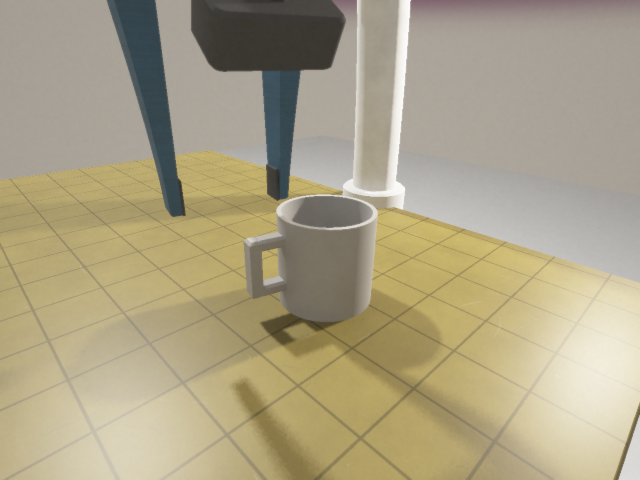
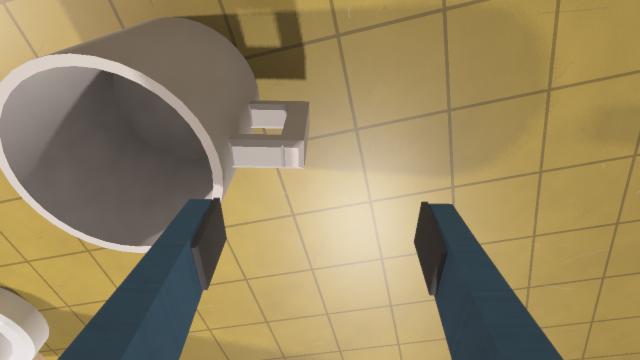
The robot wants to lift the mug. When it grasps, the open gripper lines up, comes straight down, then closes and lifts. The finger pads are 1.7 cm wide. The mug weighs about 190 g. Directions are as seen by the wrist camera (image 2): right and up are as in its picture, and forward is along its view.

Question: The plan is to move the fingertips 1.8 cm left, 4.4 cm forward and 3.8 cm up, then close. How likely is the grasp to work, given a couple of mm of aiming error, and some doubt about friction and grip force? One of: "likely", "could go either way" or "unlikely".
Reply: likely

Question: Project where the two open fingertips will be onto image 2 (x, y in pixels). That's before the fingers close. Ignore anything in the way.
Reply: (210, 123) and (349, 125)

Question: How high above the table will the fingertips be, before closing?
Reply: 3.3 cm

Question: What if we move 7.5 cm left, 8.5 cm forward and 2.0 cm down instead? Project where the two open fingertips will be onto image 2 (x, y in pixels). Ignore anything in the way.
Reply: (132, 237) and (242, 240)

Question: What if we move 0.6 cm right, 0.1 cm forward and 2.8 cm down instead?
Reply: (244, 301) and (436, 306)
